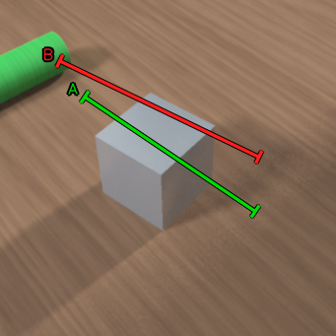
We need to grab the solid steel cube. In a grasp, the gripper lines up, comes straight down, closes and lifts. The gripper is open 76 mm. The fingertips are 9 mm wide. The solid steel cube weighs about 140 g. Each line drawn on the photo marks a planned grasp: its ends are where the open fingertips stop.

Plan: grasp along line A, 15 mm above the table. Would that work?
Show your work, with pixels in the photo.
Open fingertips: (84, 96) and (255, 211)
Way in: clear.
The fingers overlap it by 11 mm from their tips.
Width at the pads: 26 mm
Once gripped, the pads press on it about 5° from head-on.
Weight: about 140 g
Center of mass: (156, 160), 4 mm horizontally from the middle of where it's gripped
The pads can hold that.
Answer: Yes.
